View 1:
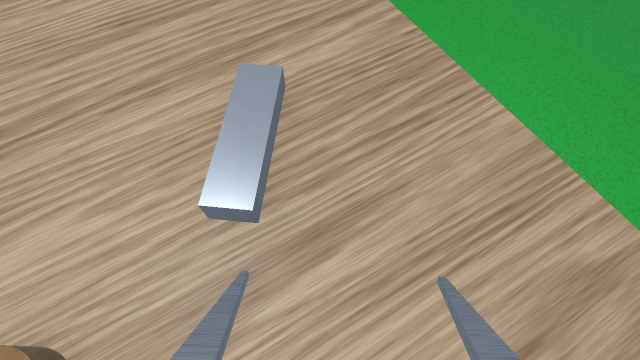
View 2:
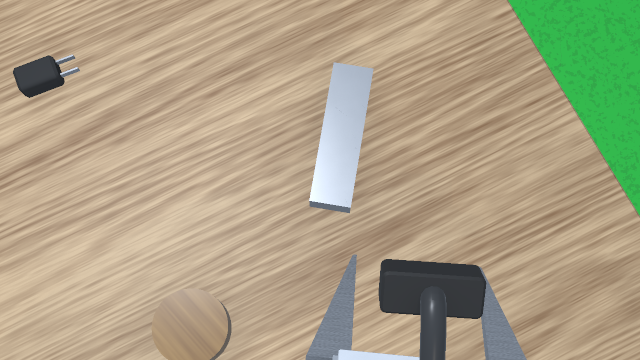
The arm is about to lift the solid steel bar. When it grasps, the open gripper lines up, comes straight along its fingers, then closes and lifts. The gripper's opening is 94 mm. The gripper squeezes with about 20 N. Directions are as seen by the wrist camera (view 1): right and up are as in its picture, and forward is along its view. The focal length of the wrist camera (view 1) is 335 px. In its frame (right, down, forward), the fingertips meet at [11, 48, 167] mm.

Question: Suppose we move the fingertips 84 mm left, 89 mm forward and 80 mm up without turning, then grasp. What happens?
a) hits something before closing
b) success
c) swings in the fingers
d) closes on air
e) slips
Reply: b

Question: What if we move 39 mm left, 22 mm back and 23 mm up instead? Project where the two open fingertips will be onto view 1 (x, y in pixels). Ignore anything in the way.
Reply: [148, 234] and [365, 241]

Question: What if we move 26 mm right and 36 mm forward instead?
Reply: [303, 257] and [459, 261]
